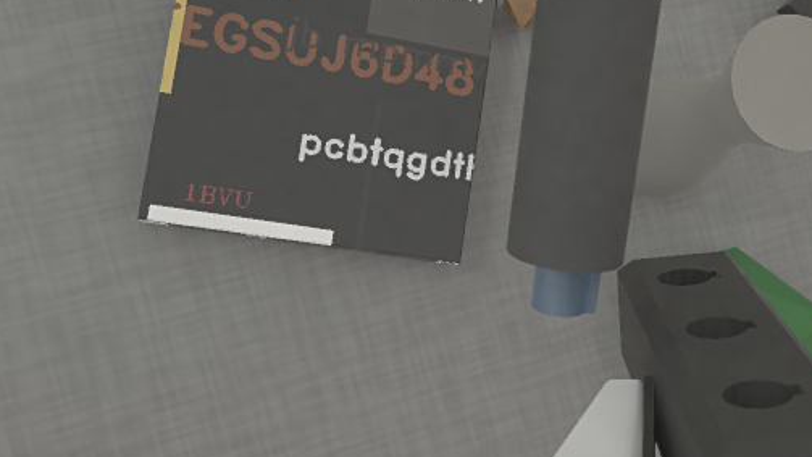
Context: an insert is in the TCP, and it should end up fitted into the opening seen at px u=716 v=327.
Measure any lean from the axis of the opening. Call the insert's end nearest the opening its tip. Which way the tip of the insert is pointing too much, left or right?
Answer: It points too much to the left.
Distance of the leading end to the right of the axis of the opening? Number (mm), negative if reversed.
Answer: -20
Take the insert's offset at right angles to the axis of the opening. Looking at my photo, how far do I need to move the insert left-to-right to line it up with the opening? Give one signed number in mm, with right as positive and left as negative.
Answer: +20 mm
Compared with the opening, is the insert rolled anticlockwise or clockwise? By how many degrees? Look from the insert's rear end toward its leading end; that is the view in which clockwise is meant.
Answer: Clockwise, 3°
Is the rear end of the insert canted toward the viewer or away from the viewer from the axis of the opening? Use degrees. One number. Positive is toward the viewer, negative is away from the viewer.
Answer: -1
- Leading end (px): (558, 308)
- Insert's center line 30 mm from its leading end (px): (589, 71)
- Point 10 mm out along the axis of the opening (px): (713, 253)
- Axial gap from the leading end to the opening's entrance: 4 mm
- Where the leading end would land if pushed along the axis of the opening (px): (560, 341)
